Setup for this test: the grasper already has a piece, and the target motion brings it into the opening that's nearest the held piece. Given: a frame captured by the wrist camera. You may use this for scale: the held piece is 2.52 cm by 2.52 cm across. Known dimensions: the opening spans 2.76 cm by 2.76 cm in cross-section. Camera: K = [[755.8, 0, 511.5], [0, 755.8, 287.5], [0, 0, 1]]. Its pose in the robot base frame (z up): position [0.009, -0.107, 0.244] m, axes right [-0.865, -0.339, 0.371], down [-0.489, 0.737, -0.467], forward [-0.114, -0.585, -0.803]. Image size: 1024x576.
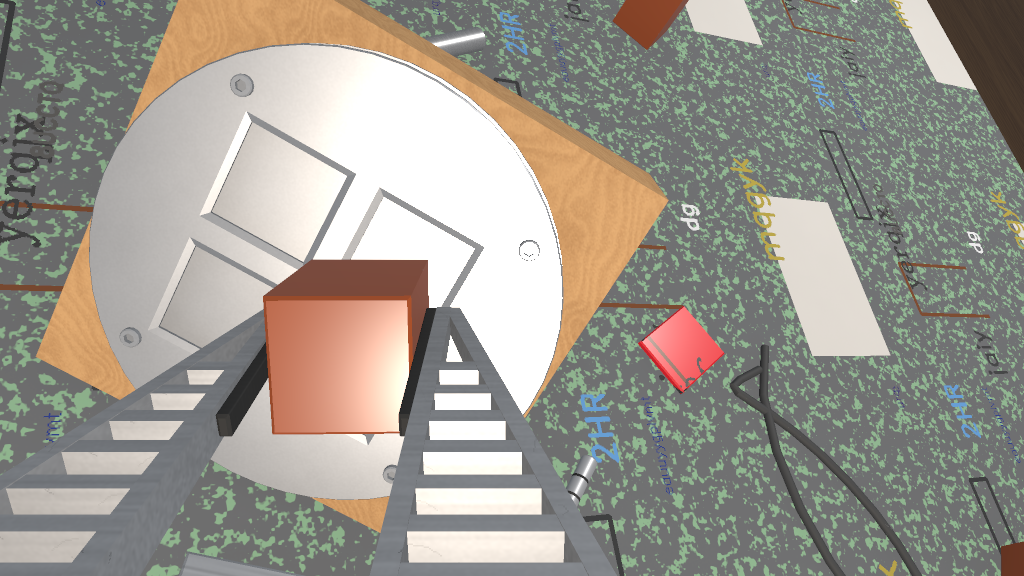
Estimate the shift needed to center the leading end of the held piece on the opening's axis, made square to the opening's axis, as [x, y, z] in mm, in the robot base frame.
[-0.3, 0.0, 0.0]
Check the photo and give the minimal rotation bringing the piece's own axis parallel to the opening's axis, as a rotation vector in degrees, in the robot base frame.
[-7, 1, -1]
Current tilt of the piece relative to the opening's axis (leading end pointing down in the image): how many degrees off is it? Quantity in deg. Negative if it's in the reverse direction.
+6
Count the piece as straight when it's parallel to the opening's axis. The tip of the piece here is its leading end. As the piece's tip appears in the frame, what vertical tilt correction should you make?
Tip tilted up
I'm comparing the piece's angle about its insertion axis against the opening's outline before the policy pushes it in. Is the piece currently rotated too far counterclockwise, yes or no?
Yes.
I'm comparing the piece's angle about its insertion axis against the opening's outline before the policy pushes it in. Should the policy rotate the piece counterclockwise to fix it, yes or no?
No.
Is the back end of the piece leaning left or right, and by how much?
Right, 4°
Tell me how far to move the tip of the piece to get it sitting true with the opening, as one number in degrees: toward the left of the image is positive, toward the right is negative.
-4°
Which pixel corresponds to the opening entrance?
(405, 266)
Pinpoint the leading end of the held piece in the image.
(372, 315)
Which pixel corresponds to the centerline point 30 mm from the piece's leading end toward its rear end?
(347, 355)
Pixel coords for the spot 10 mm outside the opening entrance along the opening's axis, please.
(397, 277)
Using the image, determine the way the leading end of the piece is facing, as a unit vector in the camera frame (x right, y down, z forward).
[-0.03, -0.21, 0.98]
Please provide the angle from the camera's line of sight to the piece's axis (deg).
17°
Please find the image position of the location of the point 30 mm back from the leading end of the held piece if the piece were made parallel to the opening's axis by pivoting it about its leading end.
(335, 371)
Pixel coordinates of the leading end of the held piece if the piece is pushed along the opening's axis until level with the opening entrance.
(404, 266)
